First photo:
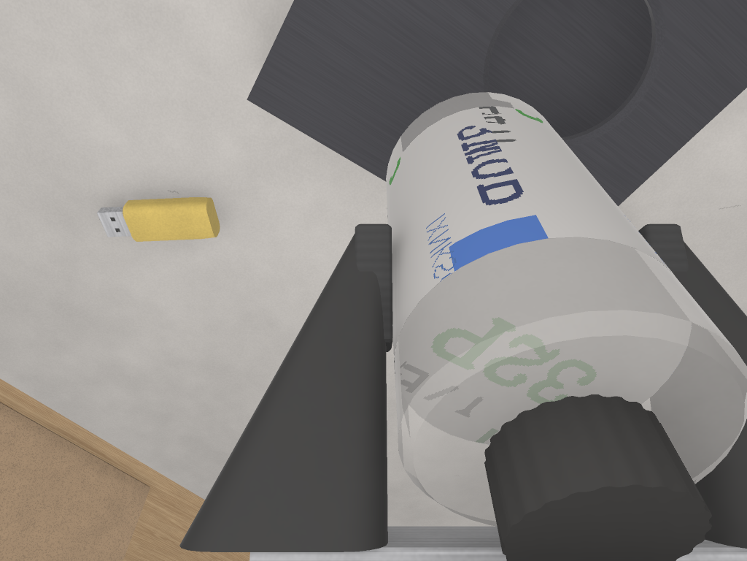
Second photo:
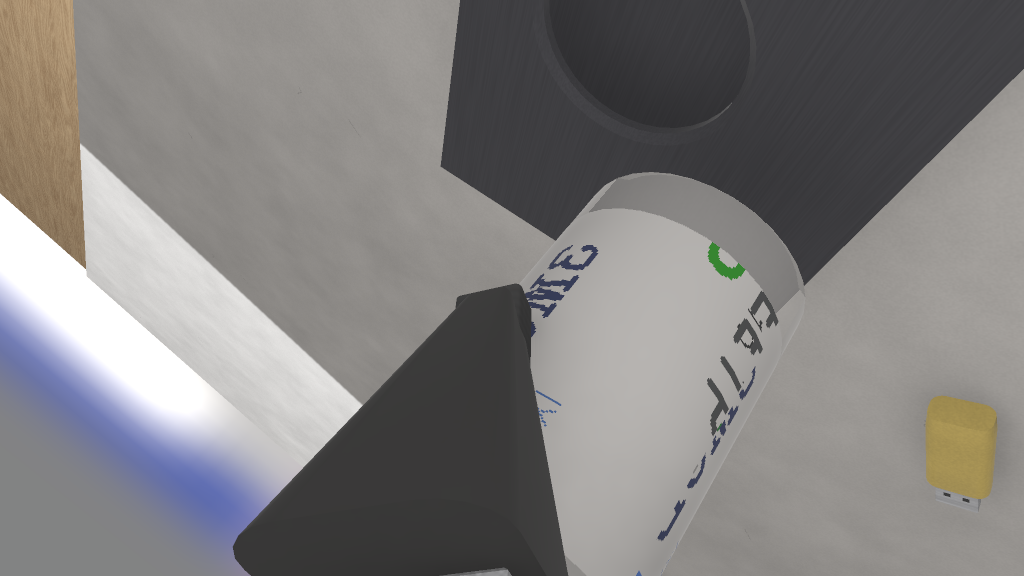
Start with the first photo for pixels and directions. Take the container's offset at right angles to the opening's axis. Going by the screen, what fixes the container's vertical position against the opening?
Bring it higher

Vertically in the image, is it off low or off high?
Low

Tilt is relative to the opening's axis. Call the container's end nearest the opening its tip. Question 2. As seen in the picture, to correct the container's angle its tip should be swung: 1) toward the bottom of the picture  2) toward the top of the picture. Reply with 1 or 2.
2

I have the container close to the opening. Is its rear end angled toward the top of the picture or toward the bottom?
Top

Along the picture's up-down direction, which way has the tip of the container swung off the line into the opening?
Downward

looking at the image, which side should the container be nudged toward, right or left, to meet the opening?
right

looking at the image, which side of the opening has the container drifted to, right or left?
left
